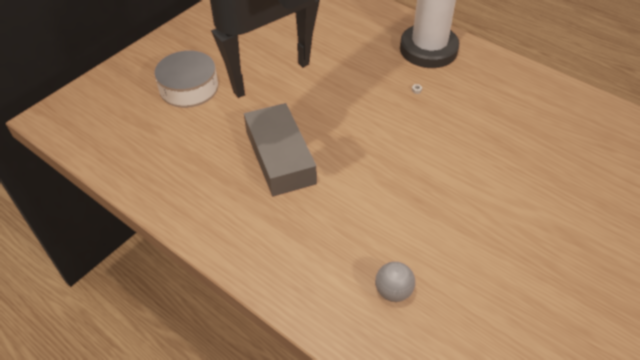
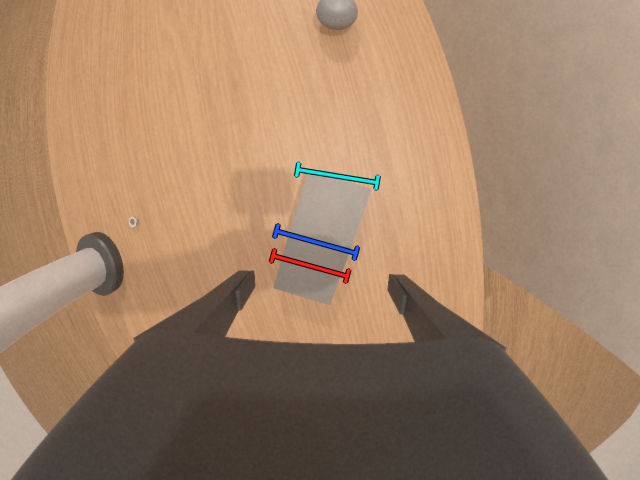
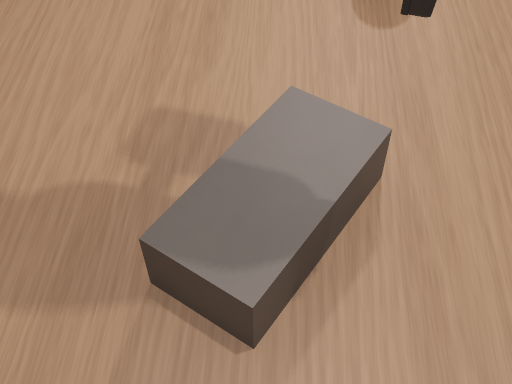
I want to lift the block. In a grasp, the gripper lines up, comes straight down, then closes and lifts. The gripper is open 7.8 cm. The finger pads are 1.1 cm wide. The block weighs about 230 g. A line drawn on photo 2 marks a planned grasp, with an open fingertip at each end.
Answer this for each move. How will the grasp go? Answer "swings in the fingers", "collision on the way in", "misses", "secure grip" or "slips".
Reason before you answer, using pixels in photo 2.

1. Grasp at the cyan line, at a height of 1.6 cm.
Open fingertips: (297, 169) and (377, 182)
Way in: clear.
The fingers overlap it by 2.0 cm from their tips.
They meet a corner or a slope.
That's too steep for friction to hold.
Answer: slips
